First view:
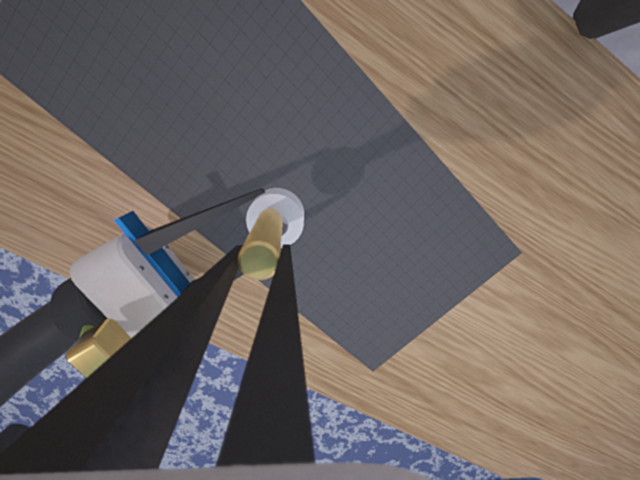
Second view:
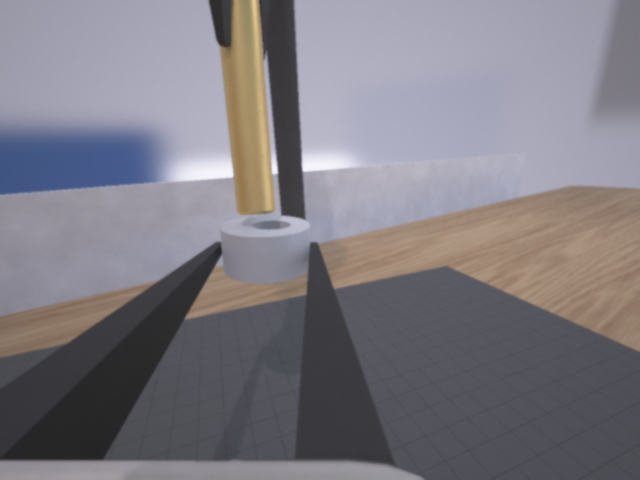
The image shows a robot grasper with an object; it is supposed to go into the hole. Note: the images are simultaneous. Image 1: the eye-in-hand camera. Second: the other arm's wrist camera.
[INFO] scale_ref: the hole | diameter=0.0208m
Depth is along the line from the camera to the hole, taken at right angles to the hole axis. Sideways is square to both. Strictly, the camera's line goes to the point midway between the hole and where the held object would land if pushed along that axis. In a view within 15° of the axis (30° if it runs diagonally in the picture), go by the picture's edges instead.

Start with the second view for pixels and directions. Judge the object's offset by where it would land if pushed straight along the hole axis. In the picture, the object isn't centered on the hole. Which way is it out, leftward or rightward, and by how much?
Leftward, 7.5 mm
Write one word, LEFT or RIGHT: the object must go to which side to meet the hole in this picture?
RIGHT
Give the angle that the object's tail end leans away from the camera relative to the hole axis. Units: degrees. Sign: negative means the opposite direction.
7.2
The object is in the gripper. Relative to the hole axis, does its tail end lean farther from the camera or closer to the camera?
Farther
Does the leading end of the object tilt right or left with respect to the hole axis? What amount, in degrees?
2.2 degrees right
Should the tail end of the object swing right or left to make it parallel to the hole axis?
Right
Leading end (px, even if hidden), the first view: [270, 220]
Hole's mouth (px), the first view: [276, 225]
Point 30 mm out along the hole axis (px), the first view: [271, 238]
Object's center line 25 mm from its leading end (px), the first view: [268, 227]
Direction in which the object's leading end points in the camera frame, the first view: [-0.10, -0.28, 0.95]
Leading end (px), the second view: [256, 213]
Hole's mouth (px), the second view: [271, 224]
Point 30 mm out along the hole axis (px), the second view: [269, 167]
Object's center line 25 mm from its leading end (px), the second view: [252, 164]
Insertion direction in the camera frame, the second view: [-0.01, 0.95, 0.30]
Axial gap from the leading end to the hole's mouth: 6.3 mm
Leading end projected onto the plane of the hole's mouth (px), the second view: [257, 224]
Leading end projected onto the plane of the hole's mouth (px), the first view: [271, 218]
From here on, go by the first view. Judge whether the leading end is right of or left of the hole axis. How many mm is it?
6.0 mm left
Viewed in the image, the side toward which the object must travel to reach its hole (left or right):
Right
